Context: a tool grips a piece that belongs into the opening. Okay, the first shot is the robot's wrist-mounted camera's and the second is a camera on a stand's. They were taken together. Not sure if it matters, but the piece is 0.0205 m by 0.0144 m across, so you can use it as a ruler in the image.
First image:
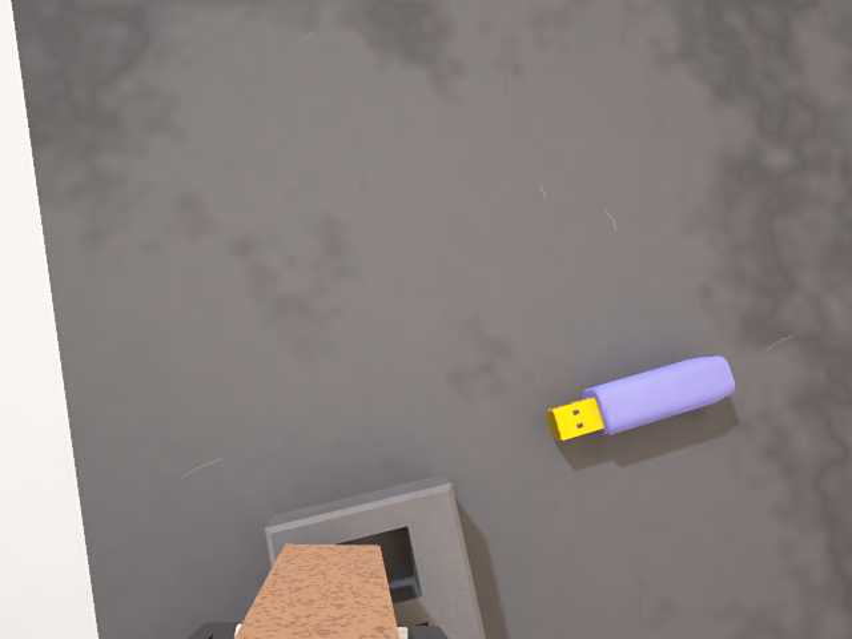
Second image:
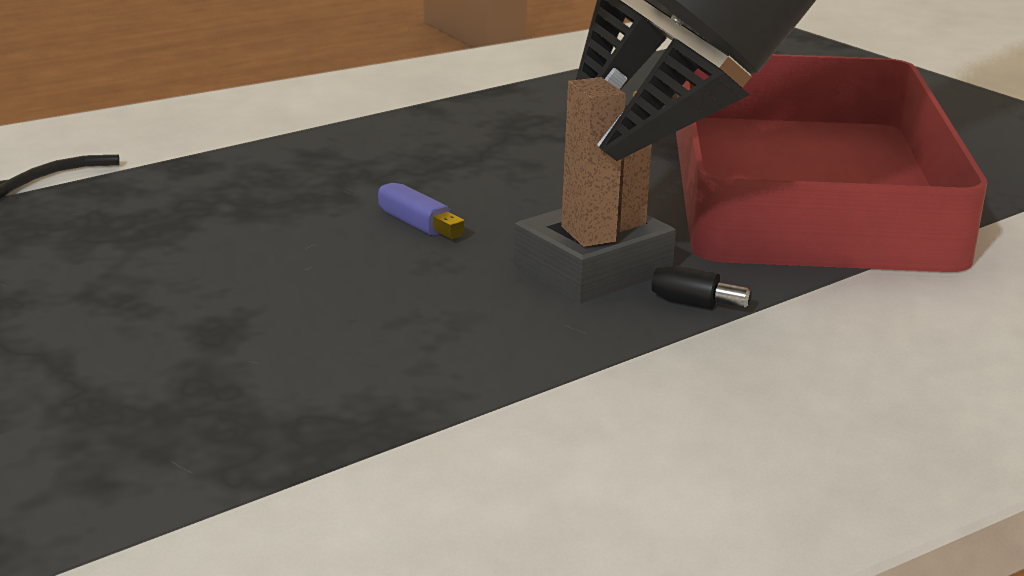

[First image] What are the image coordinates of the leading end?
(330, 579)

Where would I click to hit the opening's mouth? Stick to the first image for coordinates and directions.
(367, 573)

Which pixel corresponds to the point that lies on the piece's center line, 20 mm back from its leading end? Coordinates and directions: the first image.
(327, 606)

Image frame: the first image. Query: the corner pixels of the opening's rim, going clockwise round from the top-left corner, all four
(311, 550), (407, 525), (422, 596), (325, 622)

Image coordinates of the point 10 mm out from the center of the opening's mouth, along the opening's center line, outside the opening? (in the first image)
(369, 585)

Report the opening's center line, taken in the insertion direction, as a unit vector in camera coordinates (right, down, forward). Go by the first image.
[-0.13, 0.15, 0.98]

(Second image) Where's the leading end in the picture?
(588, 234)

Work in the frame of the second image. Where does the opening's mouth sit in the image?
(577, 230)

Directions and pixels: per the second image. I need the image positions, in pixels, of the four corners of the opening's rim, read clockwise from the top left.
(545, 226), (575, 217), (609, 235), (580, 244)

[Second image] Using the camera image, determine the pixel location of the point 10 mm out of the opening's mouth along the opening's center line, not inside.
(578, 208)

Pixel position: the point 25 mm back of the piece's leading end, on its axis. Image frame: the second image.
(591, 176)

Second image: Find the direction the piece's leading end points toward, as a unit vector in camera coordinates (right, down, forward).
[-0.03, 0.89, 0.45]

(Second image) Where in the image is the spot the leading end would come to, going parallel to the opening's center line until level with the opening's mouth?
(588, 238)

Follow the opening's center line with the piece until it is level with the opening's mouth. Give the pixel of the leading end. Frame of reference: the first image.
(331, 577)

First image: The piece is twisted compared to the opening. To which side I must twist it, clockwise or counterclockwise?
Counterclockwise

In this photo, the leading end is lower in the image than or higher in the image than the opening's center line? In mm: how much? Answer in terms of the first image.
0.5 mm lower
